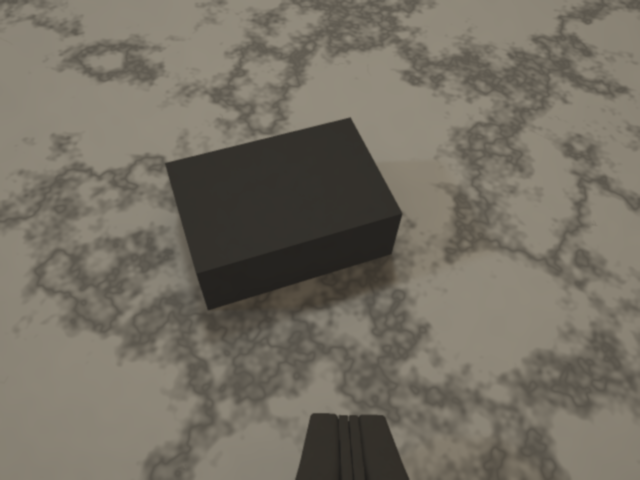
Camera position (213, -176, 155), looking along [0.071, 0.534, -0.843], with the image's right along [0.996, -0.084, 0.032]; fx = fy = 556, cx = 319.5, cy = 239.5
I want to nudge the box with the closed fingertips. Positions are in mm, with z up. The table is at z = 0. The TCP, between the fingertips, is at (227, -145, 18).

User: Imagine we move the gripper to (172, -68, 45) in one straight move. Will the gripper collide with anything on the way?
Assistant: No
